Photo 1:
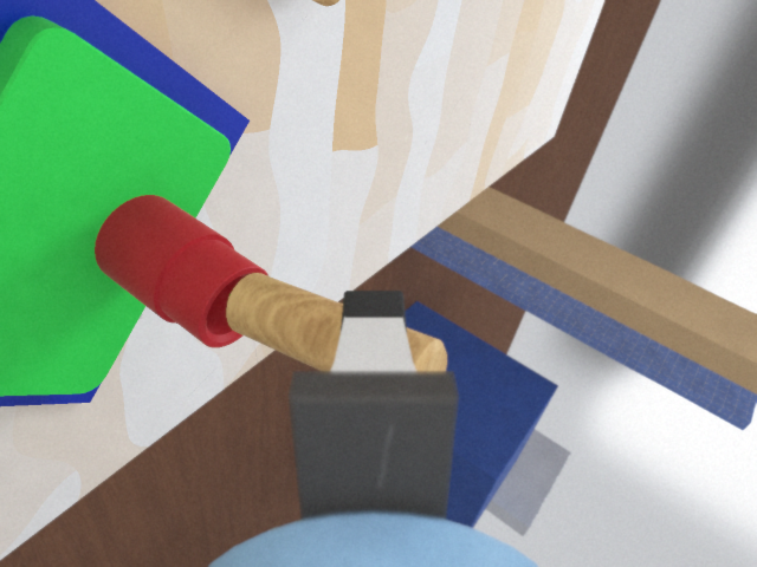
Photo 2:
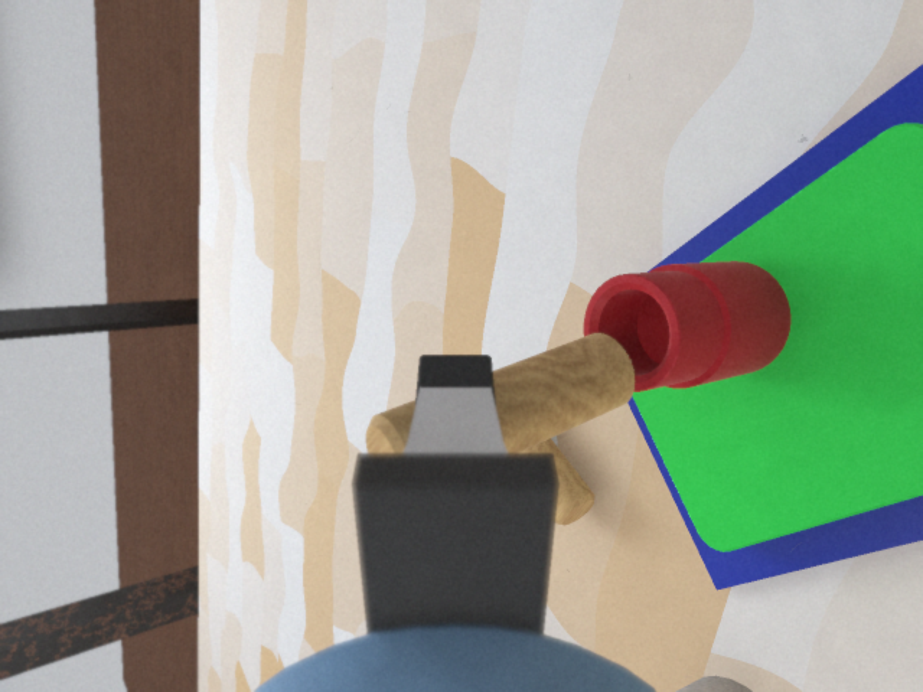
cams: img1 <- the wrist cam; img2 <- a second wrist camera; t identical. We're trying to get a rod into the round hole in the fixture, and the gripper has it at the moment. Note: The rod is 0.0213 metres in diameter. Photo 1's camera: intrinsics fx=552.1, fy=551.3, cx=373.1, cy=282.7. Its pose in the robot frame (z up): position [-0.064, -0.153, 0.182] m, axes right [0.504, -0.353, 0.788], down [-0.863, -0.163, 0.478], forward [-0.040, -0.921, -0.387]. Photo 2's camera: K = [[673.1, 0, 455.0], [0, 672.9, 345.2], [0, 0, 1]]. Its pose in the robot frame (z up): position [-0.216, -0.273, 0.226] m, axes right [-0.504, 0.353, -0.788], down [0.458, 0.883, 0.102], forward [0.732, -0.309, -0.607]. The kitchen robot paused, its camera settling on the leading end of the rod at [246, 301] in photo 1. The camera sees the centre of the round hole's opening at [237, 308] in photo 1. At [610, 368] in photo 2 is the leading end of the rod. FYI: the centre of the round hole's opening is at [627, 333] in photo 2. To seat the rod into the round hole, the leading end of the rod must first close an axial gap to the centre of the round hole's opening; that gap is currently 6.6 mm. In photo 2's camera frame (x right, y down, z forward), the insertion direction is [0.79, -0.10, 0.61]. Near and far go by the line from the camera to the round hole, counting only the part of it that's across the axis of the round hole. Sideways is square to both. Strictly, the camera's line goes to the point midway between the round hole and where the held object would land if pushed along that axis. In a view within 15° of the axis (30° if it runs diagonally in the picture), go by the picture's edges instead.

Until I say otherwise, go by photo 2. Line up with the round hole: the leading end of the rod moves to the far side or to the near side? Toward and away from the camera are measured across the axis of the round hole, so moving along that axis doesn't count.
near side
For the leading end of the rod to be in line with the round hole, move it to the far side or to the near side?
near side
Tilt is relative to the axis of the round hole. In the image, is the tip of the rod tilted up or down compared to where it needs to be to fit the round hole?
up
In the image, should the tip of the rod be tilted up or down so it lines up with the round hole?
down
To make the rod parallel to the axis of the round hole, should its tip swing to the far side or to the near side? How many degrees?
9° to the far side
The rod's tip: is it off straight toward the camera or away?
Toward, by 9°.
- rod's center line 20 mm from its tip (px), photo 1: [291, 320]
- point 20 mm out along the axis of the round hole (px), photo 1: [278, 337]
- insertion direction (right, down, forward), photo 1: [-0.79, -0.48, 0.39]
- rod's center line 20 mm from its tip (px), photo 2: [556, 390]
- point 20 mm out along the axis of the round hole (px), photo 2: [579, 340]
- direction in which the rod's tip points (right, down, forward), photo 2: [0.83, -0.28, 0.48]
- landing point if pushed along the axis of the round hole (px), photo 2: [625, 365]
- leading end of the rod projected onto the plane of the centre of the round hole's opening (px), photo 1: [232, 292]
